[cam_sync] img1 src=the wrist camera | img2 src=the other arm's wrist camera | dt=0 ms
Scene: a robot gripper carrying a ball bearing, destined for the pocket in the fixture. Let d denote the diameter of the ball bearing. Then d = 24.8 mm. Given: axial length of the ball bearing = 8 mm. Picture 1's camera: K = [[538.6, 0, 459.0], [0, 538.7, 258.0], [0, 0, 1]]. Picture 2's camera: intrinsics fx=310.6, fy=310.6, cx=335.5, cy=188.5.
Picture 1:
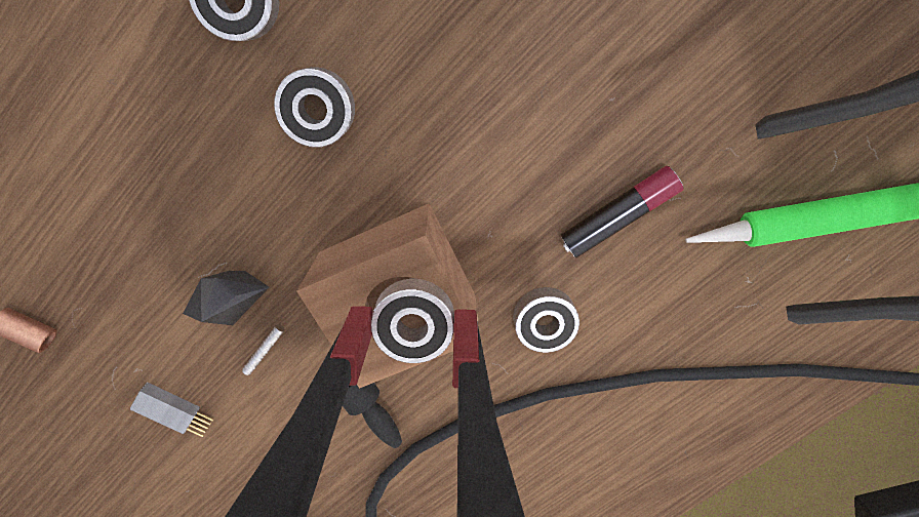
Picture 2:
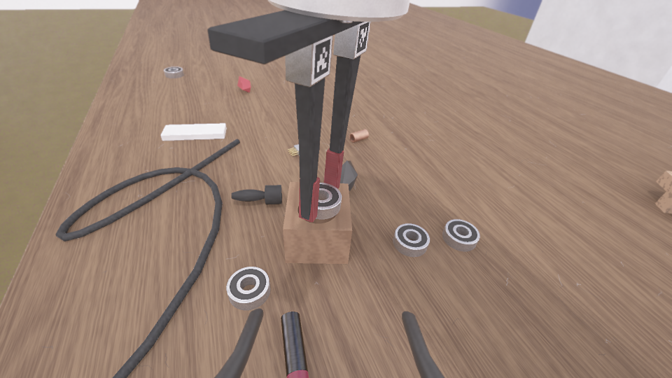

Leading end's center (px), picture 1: (414, 315)
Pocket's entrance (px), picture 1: (403, 312)
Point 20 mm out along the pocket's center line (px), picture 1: (398, 345)
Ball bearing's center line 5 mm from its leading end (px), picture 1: (413, 322)
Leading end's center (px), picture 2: (320, 205)
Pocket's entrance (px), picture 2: (317, 209)
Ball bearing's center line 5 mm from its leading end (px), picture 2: (321, 199)
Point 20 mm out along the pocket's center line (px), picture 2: (318, 185)
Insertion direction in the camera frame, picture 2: [-0.06, 0.77, 0.63]
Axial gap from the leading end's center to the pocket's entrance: 8.5 mm
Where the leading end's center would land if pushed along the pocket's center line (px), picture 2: (320, 215)
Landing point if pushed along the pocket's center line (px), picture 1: (416, 302)
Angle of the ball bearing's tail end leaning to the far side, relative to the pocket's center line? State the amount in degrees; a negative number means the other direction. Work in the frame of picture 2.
+0.2
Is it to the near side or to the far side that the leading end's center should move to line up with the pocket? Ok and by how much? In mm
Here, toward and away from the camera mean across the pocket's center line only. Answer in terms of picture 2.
Far side, 5.2 mm
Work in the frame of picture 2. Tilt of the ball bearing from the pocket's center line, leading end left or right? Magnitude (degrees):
Left, 2.1°
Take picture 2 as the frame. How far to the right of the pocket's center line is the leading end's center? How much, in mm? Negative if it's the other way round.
+1.7
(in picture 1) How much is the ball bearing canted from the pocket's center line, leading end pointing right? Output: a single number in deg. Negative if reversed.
+1.3
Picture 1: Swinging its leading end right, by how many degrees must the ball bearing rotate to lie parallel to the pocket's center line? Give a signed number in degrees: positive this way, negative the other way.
-1.3
